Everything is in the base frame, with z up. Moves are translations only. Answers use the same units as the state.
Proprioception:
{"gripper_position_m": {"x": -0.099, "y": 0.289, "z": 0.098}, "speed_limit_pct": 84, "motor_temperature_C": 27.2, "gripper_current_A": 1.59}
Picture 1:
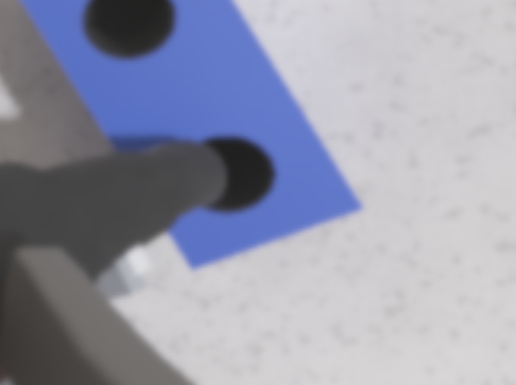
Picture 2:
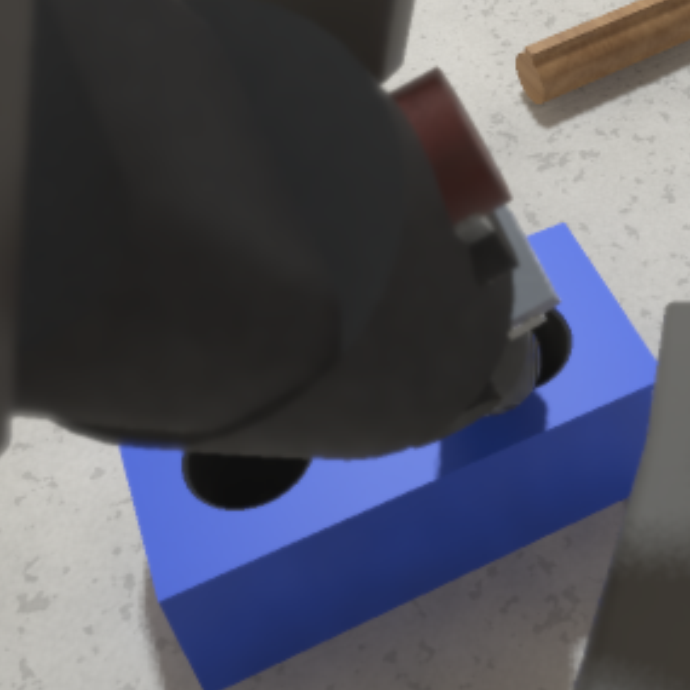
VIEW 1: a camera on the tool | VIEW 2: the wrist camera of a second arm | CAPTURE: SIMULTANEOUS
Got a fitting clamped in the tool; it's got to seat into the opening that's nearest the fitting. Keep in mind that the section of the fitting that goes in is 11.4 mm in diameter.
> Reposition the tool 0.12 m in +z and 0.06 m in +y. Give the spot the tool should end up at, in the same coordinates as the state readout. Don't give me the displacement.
{"x": -0.099, "y": 0.349, "z": 0.218}

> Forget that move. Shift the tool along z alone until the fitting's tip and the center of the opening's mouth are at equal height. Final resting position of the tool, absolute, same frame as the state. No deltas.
{"x": -0.099, "y": 0.289, "z": 0.094}

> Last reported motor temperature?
27.2 C
